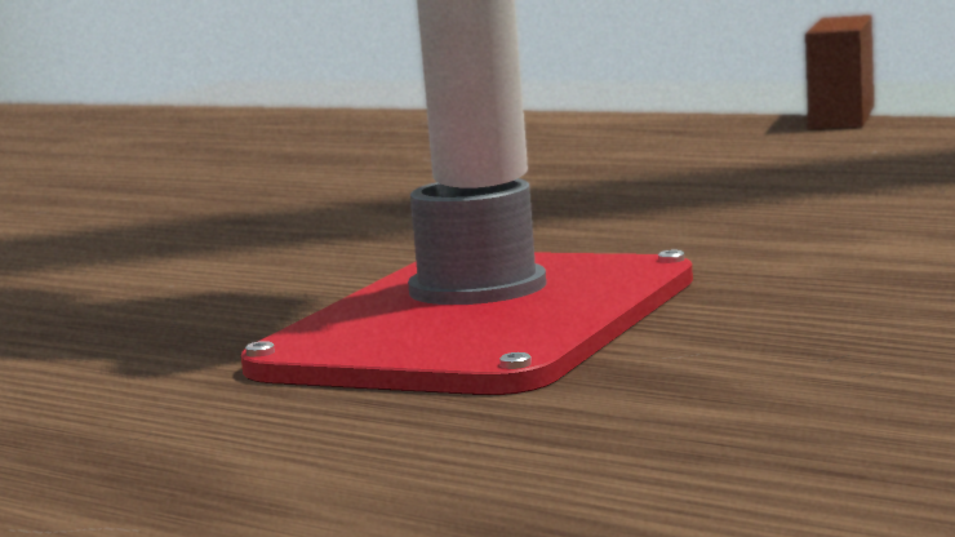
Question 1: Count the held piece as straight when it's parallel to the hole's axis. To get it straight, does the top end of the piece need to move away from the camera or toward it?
Away

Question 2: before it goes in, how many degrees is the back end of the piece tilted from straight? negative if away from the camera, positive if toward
+9°

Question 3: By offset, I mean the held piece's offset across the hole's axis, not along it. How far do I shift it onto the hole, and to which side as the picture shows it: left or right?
2.4 mm to the left
